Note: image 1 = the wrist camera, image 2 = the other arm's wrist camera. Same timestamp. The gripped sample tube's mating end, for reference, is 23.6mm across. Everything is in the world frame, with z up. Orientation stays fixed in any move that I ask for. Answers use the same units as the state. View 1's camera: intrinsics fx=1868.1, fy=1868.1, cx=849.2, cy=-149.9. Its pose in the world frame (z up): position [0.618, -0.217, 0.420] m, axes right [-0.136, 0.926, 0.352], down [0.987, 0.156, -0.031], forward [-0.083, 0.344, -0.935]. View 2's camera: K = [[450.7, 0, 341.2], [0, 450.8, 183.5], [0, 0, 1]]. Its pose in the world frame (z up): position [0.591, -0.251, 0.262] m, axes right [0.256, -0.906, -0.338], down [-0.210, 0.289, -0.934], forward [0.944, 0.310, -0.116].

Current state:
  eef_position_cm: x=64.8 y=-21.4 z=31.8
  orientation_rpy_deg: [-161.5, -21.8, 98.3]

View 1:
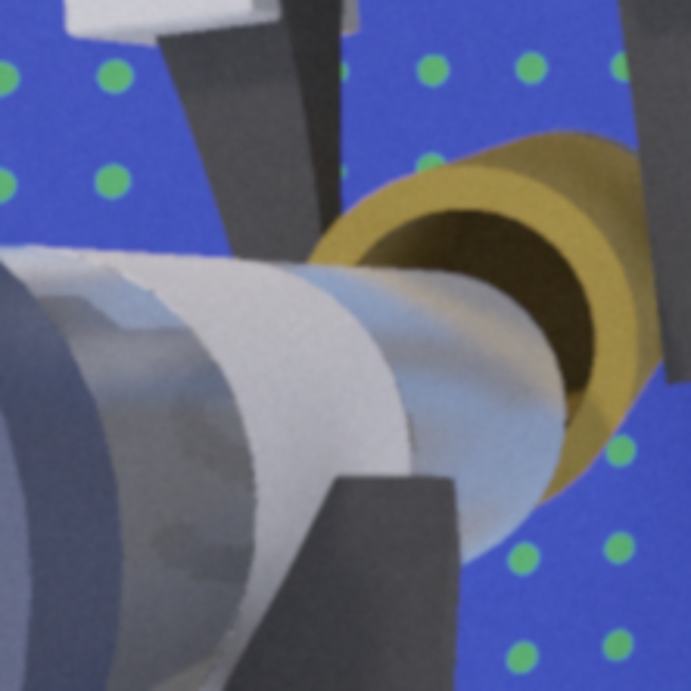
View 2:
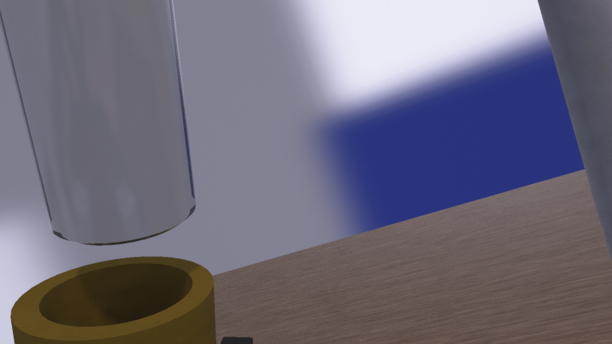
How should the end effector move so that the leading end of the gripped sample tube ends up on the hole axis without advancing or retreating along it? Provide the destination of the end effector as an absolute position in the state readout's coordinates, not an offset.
x=64.4 y=-21.4 z=31.8
